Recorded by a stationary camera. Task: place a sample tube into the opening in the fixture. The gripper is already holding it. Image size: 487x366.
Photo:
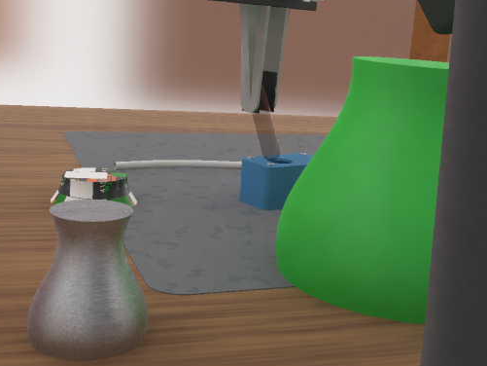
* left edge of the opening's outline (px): (268, 159)
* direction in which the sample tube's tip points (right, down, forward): [0.23, 0.95, 0.21]
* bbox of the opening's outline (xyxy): [268, 158, 291, 163]
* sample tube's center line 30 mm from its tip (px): (261, 113)
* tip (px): (273, 160)
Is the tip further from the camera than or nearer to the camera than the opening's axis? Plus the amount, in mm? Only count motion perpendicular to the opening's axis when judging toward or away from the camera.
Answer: Unclear from this view: somewhere between 11.0 mm nearer and 3.0 mm further. I'd look again from closer, or from another side.
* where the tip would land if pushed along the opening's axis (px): (273, 160)
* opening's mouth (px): (279, 160)
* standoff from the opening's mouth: 0.5 mm
